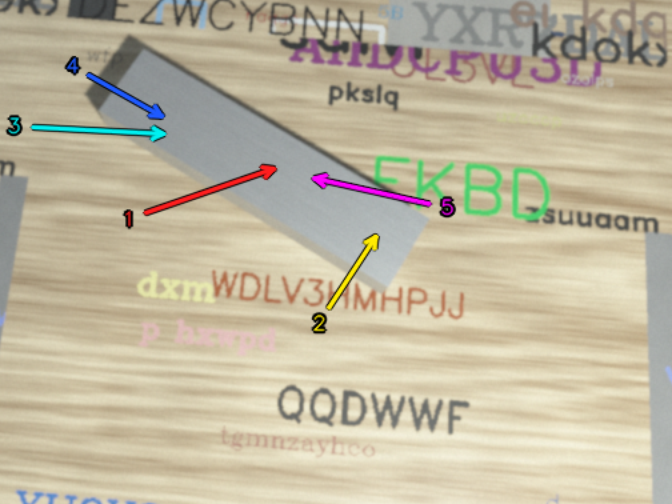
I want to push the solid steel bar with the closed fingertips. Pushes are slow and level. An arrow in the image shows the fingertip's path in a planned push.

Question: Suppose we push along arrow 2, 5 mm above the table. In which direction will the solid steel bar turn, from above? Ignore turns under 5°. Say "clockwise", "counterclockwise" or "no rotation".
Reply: counterclockwise
